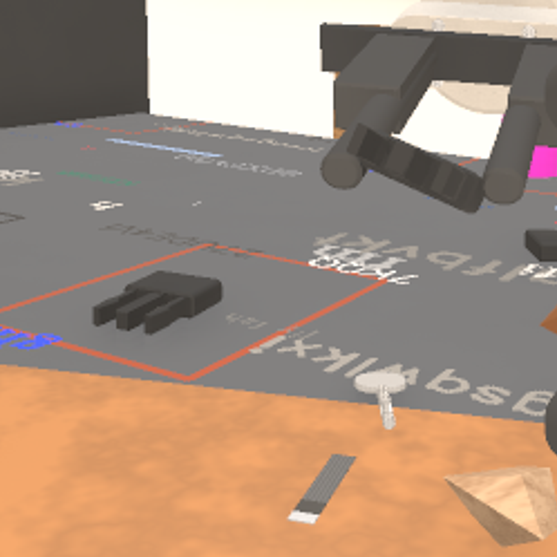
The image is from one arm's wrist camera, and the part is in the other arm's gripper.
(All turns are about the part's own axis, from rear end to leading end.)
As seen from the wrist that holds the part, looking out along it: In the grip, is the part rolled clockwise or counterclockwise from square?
Counterclockwise
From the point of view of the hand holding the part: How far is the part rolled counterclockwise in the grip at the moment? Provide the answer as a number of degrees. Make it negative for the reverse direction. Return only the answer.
19
